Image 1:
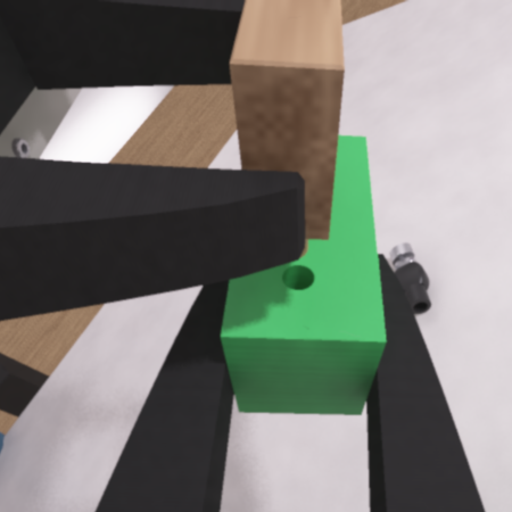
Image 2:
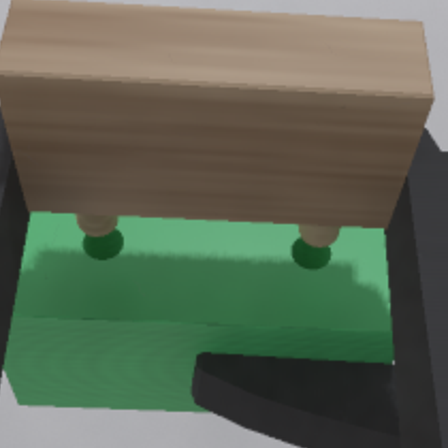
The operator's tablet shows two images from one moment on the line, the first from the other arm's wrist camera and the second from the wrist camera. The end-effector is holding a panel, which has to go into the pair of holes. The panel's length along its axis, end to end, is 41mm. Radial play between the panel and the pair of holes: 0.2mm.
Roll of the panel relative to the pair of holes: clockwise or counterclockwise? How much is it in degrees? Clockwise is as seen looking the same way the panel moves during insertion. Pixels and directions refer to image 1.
0°
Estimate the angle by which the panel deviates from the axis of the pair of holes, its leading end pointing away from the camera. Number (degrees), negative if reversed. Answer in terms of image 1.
0
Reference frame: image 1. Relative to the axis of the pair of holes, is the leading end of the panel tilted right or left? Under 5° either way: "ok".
ok
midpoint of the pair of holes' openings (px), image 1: x=300, y=219
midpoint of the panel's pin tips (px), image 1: x=294, y=190
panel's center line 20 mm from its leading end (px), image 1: x=295, y=108
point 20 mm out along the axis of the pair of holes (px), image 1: x=302, y=149
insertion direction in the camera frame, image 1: [-0.06, 0.59, 0.81]
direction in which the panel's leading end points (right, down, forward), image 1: [-0.06, 0.59, 0.81]
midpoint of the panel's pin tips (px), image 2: x=208, y=226
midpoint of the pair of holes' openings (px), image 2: x=207, y=247
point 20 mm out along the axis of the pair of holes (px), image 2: x=211, y=179
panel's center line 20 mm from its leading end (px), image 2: x=212, y=151
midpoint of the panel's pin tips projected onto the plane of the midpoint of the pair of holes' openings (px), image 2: x=207, y=254
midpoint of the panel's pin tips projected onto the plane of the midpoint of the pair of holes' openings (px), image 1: x=294, y=219
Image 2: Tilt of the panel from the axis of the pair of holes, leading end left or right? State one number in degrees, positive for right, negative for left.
0
